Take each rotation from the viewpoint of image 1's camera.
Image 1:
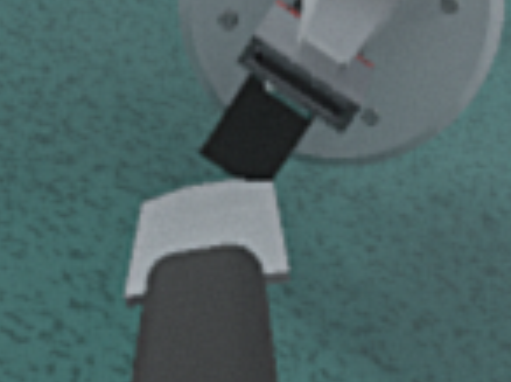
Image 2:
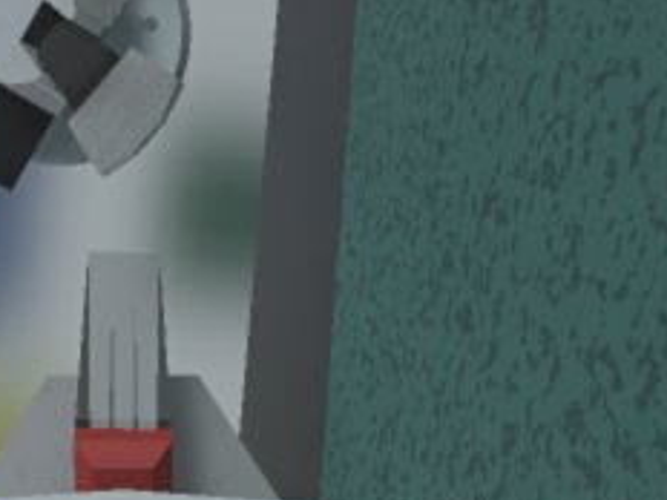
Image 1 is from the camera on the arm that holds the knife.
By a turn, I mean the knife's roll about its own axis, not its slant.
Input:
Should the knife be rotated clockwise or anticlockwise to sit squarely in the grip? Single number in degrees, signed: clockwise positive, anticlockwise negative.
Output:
+11
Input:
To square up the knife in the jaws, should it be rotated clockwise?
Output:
Yes
